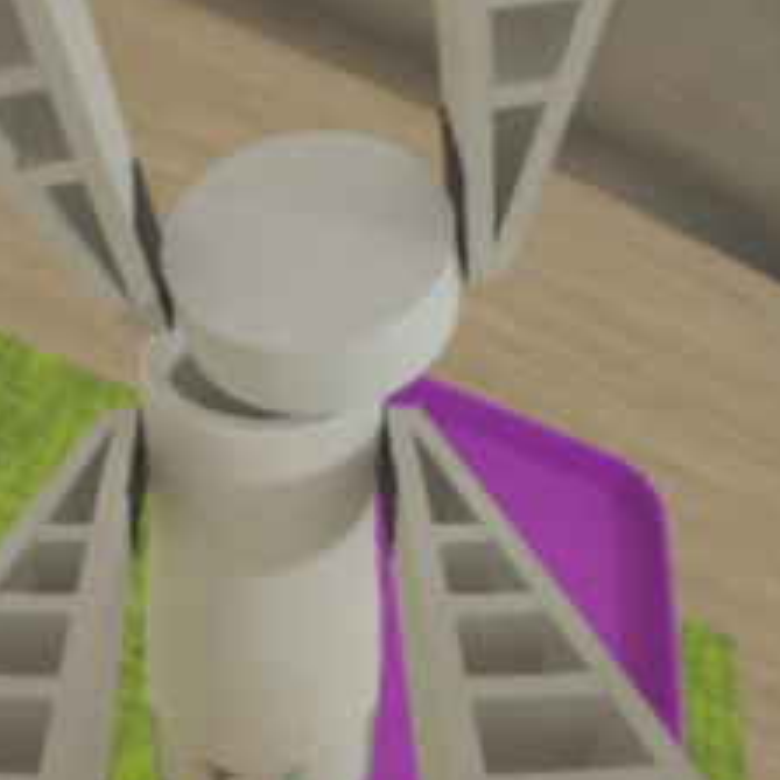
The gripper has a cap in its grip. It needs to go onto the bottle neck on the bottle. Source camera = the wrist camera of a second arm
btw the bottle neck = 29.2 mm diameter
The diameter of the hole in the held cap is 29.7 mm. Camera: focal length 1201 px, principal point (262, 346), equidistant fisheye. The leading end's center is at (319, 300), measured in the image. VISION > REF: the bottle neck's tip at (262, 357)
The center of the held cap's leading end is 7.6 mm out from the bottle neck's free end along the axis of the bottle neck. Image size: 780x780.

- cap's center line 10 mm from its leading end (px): (308, 242)
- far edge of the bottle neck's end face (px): (265, 293)
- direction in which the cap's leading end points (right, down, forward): [0.16, 0.60, 0.78]
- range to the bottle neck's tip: 14.3 cm
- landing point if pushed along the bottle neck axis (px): (317, 353)
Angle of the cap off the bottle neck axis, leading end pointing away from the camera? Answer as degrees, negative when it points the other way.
18
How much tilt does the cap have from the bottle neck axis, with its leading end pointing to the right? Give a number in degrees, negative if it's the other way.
9
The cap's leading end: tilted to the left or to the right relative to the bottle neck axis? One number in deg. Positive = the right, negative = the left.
9
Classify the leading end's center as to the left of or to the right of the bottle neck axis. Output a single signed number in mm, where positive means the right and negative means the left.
6.6
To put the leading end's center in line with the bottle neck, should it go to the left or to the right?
left
